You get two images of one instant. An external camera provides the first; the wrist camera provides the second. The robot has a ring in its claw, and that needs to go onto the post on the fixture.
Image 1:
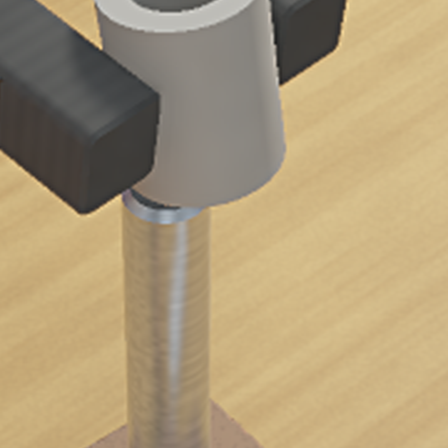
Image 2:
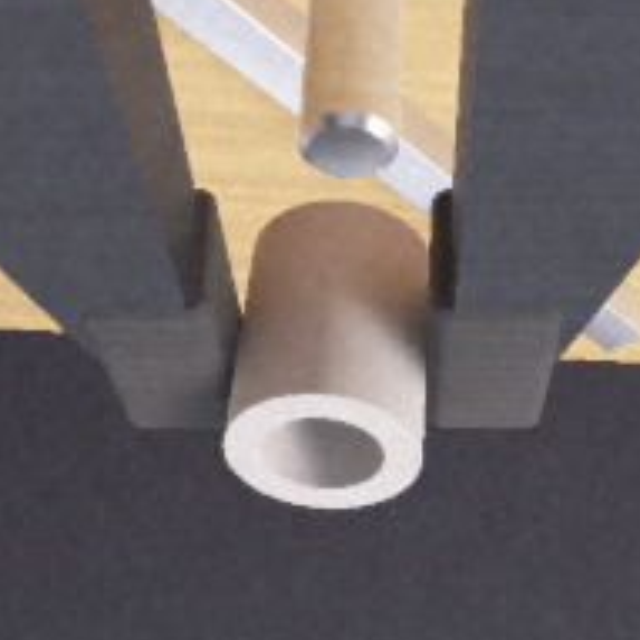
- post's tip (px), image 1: (165, 185)
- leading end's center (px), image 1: (203, 157)
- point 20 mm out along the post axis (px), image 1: (163, 34)
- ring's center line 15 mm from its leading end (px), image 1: (186, 34)
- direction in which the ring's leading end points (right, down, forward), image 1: [0.12, 0.75, 0.65]
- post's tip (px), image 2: (347, 153)
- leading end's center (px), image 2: (342, 261)
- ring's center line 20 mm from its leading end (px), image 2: (324, 441)
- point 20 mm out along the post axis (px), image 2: (337, 342)
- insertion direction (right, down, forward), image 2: [0.02, -0.87, 0.49]
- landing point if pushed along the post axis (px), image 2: (345, 192)
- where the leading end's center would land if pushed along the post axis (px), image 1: (203, 214)

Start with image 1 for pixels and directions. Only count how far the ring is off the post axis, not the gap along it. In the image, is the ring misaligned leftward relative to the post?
No

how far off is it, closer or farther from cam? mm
closer, 4.3 mm

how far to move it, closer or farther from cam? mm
farther, 4.3 mm

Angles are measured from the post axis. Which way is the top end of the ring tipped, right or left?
It's tipped left.

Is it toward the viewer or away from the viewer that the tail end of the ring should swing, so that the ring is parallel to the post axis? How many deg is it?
toward, 4 deg

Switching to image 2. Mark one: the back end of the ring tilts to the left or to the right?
left

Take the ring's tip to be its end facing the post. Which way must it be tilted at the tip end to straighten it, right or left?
left
